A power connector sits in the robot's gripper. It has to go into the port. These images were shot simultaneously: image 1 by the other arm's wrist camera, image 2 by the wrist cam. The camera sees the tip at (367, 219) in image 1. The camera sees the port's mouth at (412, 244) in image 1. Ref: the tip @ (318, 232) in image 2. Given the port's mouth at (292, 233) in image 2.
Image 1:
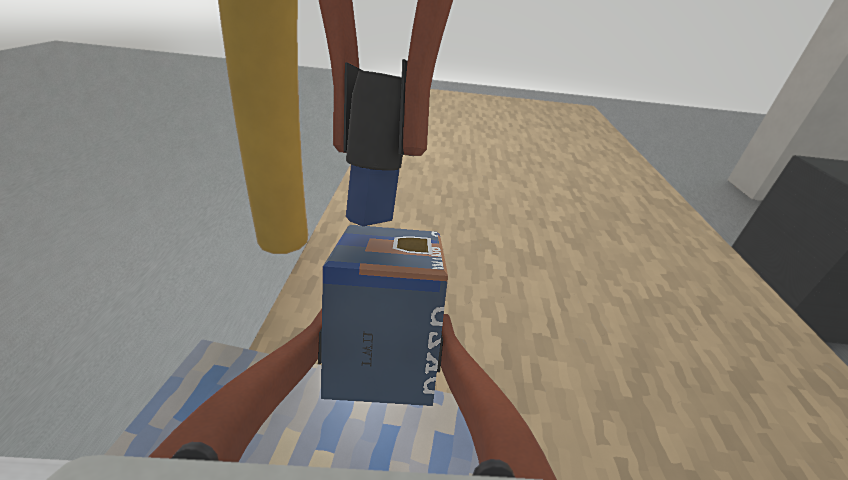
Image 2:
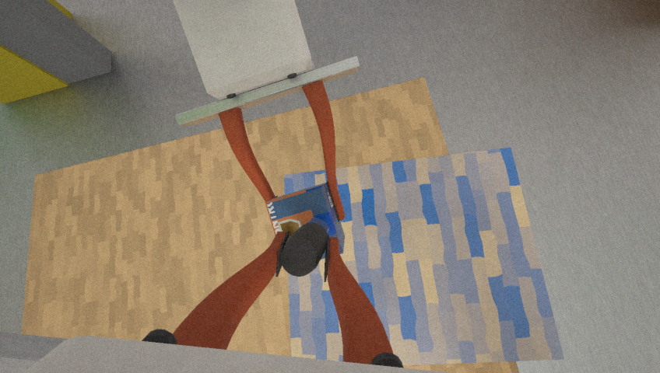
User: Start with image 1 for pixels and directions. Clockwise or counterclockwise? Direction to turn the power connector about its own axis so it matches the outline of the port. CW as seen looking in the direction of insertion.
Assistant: Counterclockwise
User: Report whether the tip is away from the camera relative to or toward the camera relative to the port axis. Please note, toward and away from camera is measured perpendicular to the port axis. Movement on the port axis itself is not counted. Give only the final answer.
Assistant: Away
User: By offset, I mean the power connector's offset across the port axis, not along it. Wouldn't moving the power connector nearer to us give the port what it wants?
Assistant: Yes
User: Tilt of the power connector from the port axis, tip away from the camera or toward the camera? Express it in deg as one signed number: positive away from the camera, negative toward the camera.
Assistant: 0
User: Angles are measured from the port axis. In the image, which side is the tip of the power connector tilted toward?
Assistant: Left
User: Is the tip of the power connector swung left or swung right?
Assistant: It's swung left.
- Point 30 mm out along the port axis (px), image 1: (421, 144)
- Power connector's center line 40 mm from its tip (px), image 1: (383, 81)
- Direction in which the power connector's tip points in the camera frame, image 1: [-0.16, 0.94, 0.29]
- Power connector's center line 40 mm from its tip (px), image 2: (299, 256)
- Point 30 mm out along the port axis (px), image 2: (278, 249)
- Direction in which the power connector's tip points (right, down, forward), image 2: [0.14, -0.07, 0.99]
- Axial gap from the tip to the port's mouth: 6.1 mm
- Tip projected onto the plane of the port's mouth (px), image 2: (319, 229)
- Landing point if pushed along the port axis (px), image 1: (366, 238)
